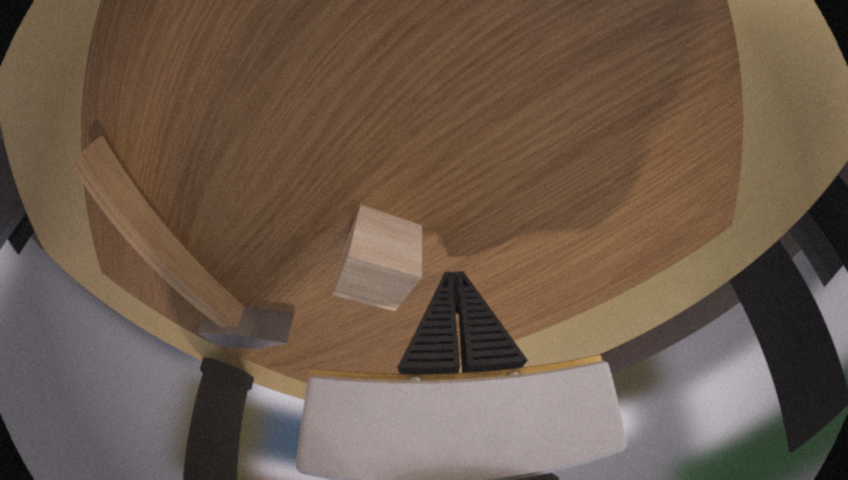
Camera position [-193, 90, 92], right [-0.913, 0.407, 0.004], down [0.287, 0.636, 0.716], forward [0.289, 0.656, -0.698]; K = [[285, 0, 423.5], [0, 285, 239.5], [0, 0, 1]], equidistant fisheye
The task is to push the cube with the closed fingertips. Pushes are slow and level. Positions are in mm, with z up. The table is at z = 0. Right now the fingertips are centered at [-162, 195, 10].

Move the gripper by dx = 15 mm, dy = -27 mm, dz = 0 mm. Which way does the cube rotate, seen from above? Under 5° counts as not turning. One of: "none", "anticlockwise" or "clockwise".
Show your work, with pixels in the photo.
The push goes from [453, 276] to [400, 249].
In the photo, it goes mostly left.
The center of mass is at [377, 259]. Projected to the push's height, it's at [378, 253].
The push's line passes above the center of mass.
Pushing left, above the center of mass, turns it counterclockwise.
Answer: anticlockwise
